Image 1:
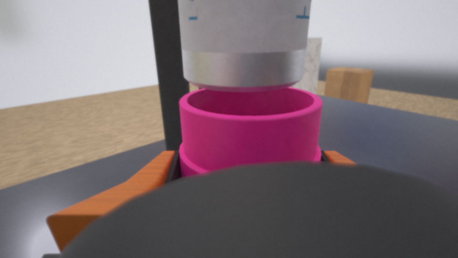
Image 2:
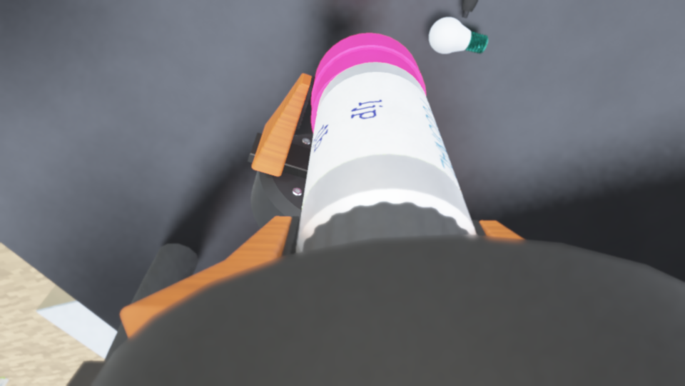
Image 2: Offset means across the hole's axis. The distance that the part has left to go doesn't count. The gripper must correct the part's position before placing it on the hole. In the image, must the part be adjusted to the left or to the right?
To the left
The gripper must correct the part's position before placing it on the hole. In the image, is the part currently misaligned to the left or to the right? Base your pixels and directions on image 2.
To the right
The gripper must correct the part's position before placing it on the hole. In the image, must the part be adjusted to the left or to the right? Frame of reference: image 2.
To the left
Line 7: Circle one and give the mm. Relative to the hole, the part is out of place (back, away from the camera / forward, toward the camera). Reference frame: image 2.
Forward, toward the camera, 6 mm
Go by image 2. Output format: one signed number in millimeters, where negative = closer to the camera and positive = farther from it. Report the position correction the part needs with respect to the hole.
6
